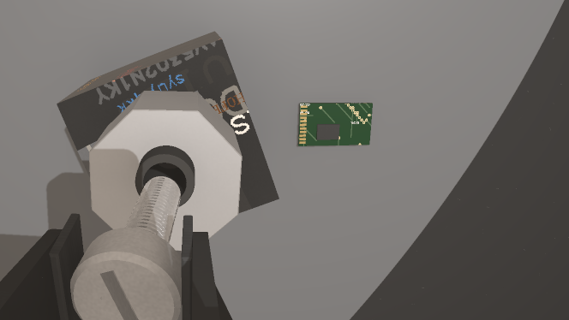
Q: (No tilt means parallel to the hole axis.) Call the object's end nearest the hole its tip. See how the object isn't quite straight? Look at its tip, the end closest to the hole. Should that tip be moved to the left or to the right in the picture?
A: Left
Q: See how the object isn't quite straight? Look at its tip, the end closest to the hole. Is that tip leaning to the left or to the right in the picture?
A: Right
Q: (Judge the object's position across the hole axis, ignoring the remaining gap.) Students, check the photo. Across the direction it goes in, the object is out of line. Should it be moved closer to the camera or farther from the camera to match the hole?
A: Closer
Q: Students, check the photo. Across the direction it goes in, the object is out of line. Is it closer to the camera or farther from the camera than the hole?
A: Farther
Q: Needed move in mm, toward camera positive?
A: 2.9 mm
